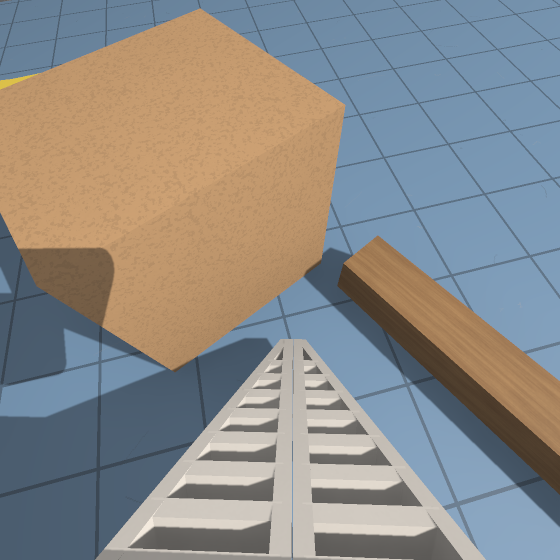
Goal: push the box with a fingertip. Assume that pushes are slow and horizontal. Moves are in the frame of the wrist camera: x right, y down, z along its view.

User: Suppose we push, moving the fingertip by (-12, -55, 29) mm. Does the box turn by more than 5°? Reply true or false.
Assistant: true

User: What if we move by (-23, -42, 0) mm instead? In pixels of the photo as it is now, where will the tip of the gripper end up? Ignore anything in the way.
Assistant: (235, 247)

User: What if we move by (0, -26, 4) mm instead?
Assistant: (293, 287)
